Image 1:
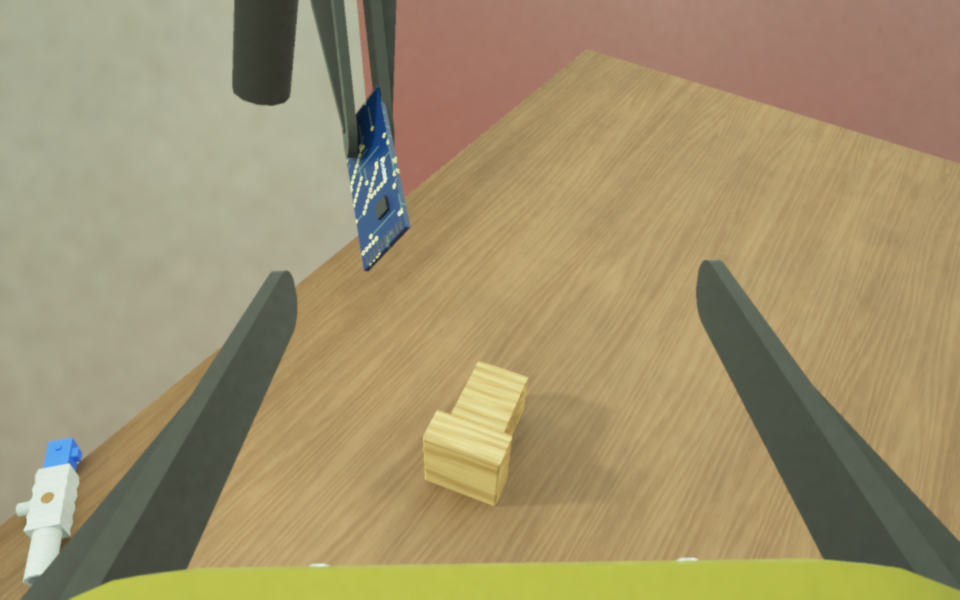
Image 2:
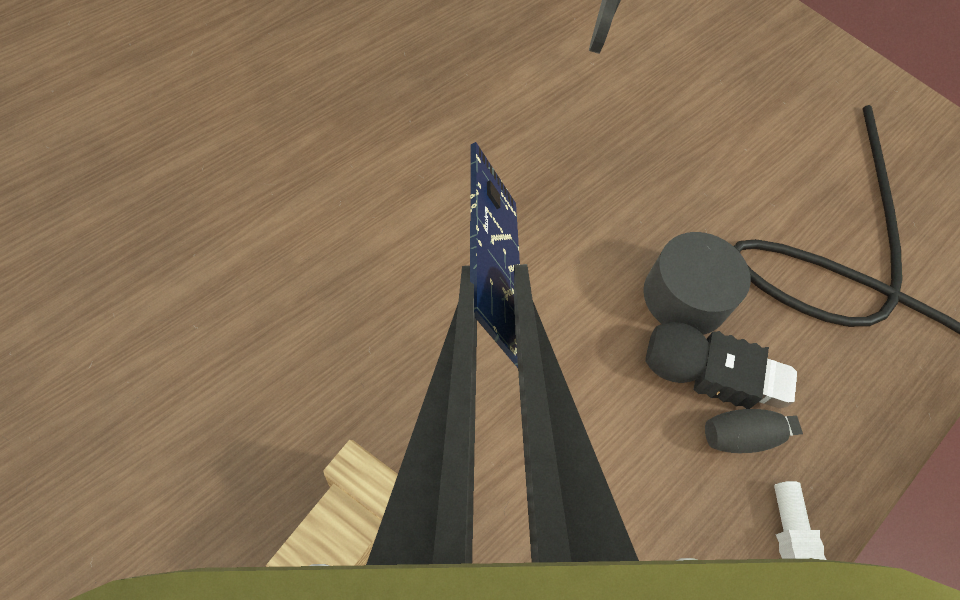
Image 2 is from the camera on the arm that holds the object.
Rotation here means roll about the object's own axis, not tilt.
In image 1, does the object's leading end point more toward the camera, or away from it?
Toward

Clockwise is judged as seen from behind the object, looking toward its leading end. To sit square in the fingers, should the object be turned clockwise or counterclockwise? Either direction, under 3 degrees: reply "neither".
Clockwise

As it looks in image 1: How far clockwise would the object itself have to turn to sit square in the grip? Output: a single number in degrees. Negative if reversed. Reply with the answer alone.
-27

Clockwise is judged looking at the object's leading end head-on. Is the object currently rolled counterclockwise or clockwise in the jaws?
Clockwise

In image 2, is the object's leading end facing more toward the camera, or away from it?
Away
